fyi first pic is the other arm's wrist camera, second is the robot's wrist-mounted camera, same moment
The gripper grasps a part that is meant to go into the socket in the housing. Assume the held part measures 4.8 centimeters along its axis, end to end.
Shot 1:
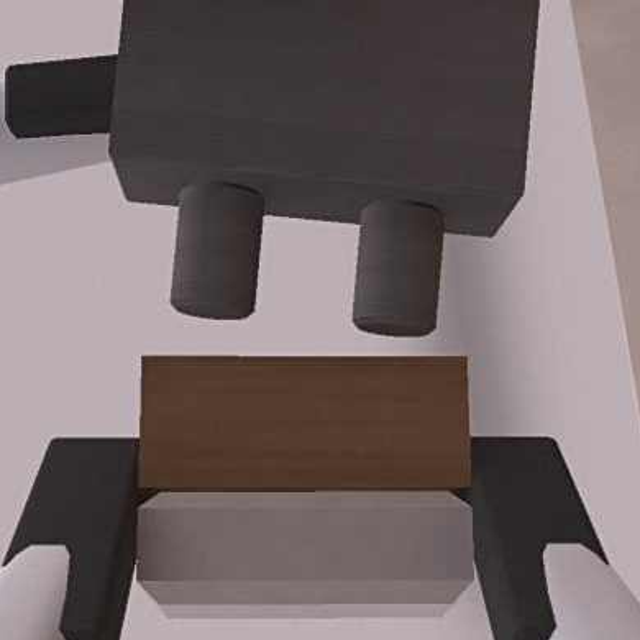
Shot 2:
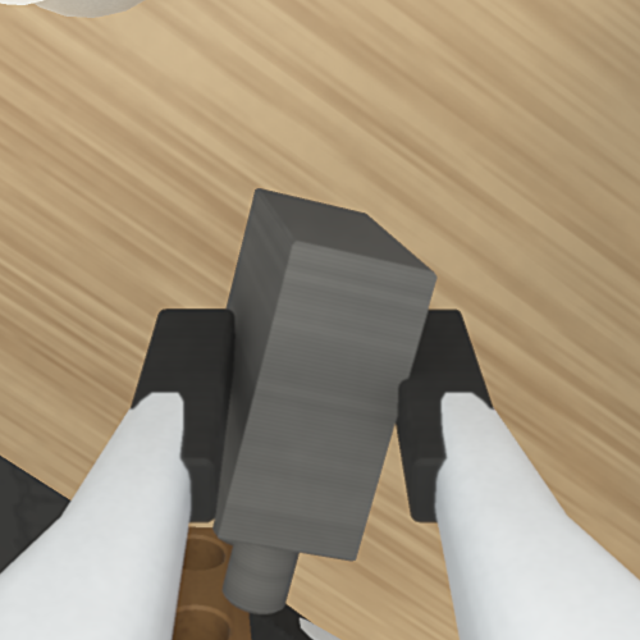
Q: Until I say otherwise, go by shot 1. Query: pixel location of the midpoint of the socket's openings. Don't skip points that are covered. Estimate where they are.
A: [304, 376]
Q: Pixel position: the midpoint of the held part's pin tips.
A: [302, 321]
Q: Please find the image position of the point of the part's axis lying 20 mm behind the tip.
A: [320, 121]
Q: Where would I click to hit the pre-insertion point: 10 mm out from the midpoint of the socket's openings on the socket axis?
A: [303, 284]
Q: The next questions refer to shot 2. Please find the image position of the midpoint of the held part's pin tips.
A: [246, 566]
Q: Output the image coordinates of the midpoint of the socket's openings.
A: [195, 587]
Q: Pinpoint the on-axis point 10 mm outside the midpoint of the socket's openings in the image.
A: [200, 522]
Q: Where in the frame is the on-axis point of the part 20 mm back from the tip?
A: [282, 429]
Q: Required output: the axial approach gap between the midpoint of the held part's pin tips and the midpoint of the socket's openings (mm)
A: 3.6
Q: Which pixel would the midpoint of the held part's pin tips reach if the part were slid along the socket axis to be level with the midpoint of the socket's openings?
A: [243, 589]
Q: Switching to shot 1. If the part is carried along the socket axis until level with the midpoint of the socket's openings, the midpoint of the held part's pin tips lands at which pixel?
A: [303, 356]
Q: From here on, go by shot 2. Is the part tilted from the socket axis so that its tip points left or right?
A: left
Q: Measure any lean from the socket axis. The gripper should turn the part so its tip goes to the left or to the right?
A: So the tip goes to the right.
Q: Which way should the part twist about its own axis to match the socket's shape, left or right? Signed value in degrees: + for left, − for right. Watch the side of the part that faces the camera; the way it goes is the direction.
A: 2
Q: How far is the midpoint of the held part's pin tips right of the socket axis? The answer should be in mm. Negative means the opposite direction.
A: 6.6
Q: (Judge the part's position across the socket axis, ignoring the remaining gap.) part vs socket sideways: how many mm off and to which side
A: 6.6 mm, right
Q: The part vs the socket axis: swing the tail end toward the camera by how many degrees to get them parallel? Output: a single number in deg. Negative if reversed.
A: 6
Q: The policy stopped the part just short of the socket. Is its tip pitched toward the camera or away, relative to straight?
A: Its tip is pitched toward the camera.
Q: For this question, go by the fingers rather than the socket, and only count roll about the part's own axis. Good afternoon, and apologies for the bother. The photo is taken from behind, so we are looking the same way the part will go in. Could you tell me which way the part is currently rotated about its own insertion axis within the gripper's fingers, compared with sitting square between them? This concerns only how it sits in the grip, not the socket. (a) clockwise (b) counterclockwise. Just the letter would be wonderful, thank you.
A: b
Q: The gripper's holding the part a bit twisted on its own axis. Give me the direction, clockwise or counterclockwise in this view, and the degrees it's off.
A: Counterclockwise, 8°
